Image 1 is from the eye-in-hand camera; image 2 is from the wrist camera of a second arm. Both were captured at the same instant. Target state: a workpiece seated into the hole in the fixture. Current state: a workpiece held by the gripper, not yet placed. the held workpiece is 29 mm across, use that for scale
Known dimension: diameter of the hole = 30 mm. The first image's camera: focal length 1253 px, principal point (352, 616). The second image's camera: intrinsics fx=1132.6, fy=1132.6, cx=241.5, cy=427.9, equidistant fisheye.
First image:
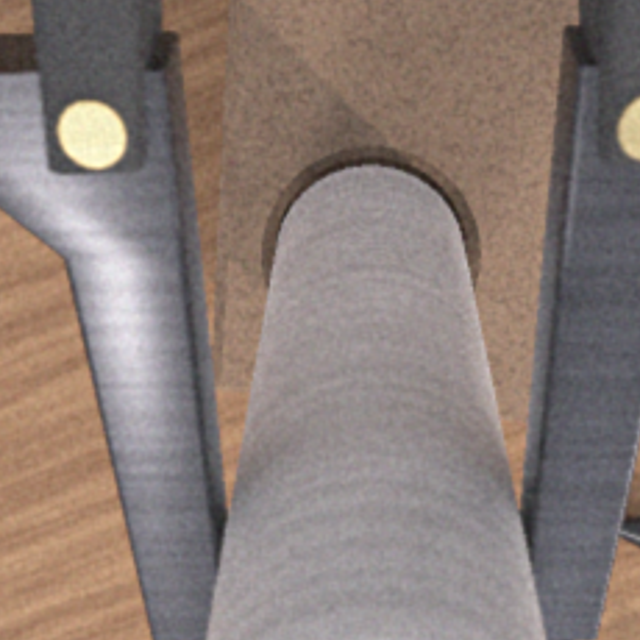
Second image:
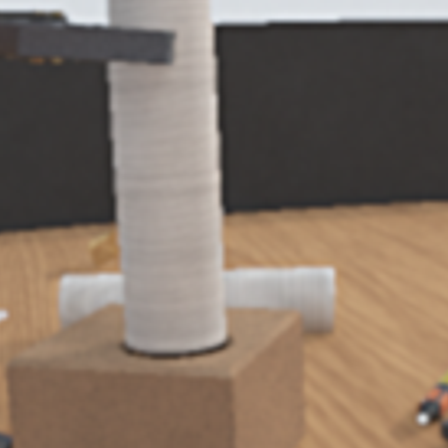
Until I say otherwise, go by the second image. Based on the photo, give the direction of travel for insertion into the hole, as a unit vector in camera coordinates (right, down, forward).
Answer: [0.04, 0.94, 0.33]
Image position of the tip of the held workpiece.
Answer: (176, 338)
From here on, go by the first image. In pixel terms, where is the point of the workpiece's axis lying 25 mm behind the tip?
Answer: (370, 323)
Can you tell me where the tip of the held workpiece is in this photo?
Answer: (369, 262)
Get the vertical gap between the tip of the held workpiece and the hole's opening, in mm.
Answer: 1
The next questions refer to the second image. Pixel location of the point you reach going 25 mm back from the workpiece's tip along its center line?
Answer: (171, 254)
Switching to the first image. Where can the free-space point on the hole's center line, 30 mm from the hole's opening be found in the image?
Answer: (371, 333)
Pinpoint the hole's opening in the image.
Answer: (370, 260)
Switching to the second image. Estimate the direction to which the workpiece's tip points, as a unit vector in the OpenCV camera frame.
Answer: [0.04, 0.94, 0.33]
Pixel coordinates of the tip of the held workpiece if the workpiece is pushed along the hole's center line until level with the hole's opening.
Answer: (176, 343)
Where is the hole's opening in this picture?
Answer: (176, 343)
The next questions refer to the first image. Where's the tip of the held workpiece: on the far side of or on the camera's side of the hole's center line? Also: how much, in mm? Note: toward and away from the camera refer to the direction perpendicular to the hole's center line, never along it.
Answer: 0 mm
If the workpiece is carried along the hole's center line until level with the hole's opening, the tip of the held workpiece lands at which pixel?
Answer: (369, 259)
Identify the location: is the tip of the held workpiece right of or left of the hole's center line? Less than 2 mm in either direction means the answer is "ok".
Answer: ok
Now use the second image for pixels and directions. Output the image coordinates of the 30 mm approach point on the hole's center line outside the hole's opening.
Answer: (170, 242)
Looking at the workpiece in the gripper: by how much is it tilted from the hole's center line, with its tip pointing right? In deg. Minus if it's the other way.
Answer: 0.0
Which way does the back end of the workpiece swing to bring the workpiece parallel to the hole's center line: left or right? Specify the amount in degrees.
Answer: 0.0 degrees
